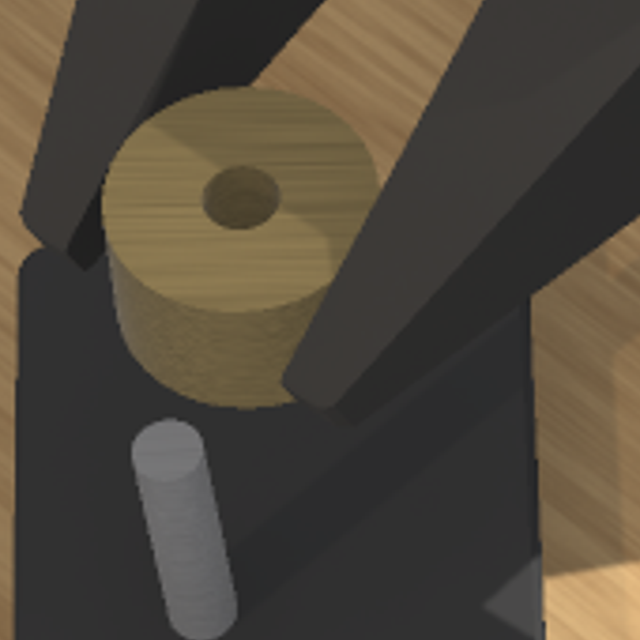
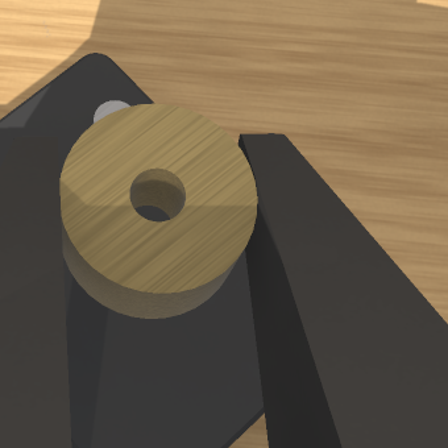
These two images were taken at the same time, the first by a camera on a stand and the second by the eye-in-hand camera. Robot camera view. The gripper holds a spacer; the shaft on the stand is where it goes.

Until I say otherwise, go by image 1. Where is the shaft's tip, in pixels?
(167, 450)

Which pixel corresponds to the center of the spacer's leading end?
(252, 297)

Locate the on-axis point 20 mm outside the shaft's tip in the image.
(141, 333)

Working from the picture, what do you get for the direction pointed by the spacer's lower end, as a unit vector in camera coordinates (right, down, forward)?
[-0.02, 0.59, 0.81]

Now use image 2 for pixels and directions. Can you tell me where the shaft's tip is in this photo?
(115, 120)

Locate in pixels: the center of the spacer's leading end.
(148, 229)

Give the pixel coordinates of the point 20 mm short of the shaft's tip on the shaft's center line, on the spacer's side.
(125, 58)

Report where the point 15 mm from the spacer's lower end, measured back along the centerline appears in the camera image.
(157, 197)

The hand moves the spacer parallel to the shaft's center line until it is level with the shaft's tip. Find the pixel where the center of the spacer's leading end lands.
(147, 231)

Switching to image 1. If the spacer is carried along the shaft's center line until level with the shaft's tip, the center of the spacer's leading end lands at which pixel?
(253, 301)

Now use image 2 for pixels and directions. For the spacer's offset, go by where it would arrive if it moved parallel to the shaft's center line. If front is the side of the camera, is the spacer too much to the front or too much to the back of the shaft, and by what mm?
Too much to the front, 16.1 mm.

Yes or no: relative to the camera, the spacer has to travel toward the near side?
No

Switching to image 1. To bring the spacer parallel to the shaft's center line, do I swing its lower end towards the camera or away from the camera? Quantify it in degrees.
Away, 1°
